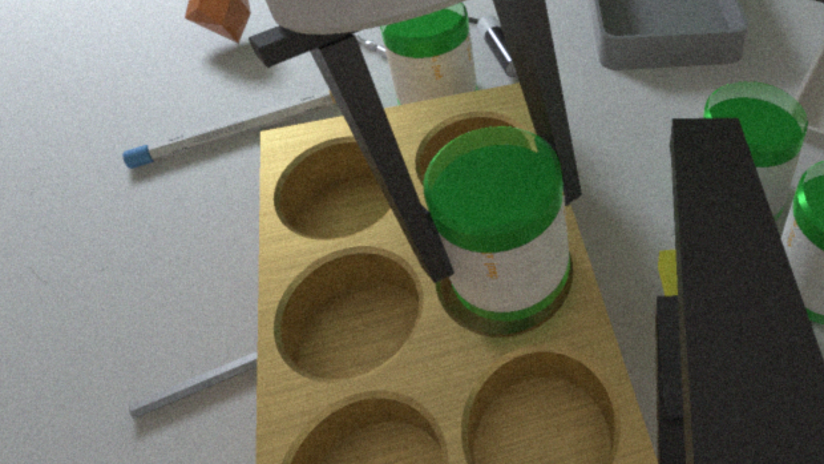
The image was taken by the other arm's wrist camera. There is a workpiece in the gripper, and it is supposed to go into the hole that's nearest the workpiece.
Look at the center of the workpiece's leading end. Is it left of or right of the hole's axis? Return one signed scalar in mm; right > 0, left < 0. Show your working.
Leading end at x=511, y=268, hole at x=504, y=270
Gap along the axis ≈ 1.8 mm
Pushed straight in, it lands at x=511, y=270
Its miss has a component of 6.7 px right
Scale that way ≈ 2.54 px/mm
Offset = 6.7 / 2.54 = 2.6 mm
=> 2.6

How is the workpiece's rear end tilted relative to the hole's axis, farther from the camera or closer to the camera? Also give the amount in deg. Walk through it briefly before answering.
If it were straight, the workpiece would be seen about 29° from end-on
It's seen about 32° from end-on
Its rear end leans 32 - 29 = 3° farther from the camera, so its leading end points closer to the camera
=> farther, 3 degrees

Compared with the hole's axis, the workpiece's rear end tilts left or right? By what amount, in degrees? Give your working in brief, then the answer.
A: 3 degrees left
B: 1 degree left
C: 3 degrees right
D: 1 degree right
Leading end at x=511, y=268
50 mm back along its center line: x=495, y=191
If it were straight, that would be at x=504, y=196
The difference has a component of 8.5 px left
At about 2.93 px/mm, that's 8.5 / 2.93 = 2.9 mm
Its rear end leans asin(2.9 / 50) = 3° that way, so its leading end points right
=> A

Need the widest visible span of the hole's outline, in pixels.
129 px

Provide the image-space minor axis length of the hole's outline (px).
114 px

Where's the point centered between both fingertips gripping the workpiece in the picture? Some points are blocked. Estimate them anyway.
x=505, y=233
